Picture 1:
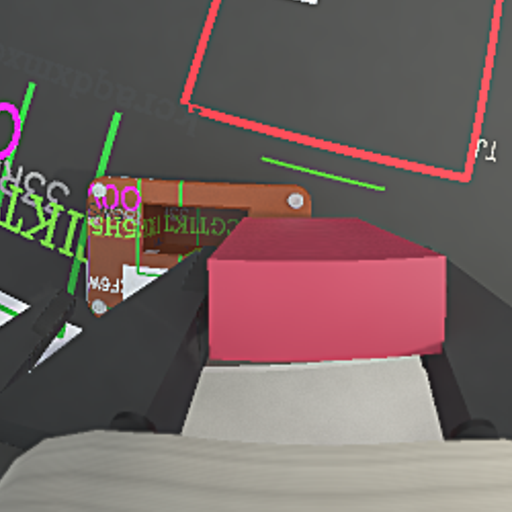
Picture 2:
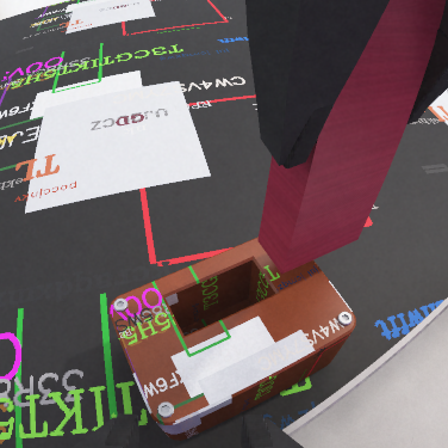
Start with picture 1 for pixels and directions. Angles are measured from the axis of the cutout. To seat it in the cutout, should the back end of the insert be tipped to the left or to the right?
left

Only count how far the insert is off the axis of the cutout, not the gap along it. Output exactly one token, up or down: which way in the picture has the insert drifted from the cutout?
down

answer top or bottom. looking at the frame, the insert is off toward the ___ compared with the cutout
bottom

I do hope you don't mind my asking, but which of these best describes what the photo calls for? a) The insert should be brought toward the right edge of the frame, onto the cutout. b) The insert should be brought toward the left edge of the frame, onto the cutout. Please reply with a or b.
b
